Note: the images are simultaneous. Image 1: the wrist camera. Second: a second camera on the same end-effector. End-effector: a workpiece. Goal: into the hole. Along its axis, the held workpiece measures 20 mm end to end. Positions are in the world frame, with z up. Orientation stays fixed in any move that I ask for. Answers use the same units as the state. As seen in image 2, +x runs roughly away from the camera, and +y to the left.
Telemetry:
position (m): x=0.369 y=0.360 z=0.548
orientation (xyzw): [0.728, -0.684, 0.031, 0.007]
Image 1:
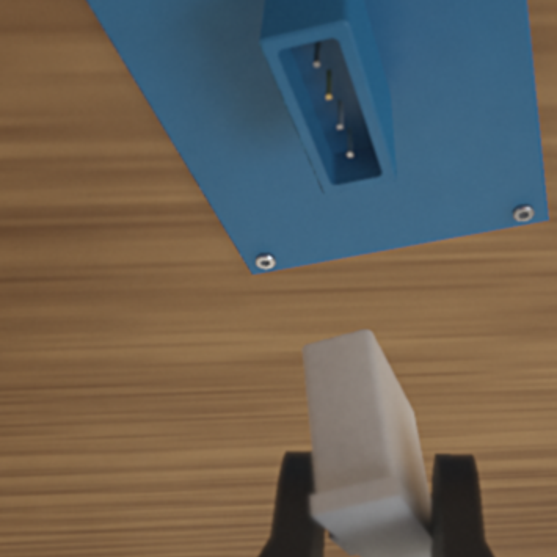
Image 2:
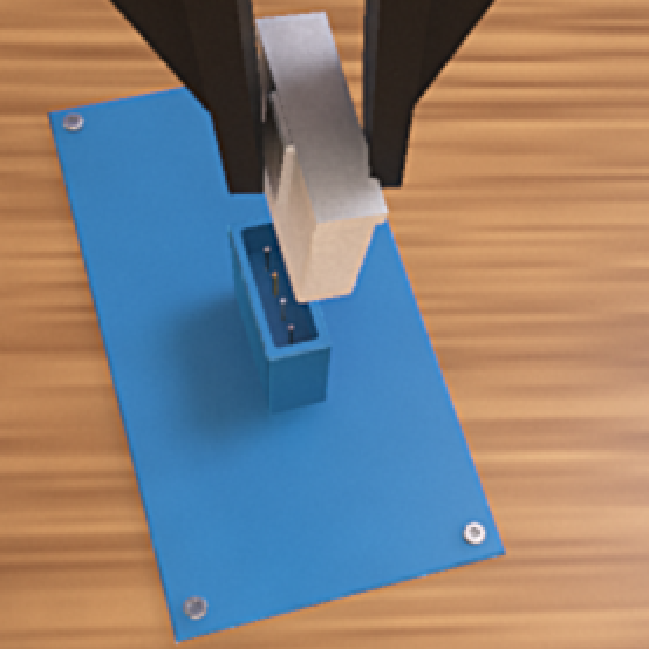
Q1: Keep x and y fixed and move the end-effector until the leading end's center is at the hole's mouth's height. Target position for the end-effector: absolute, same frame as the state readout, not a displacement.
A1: x=0.369 y=0.360 z=0.512
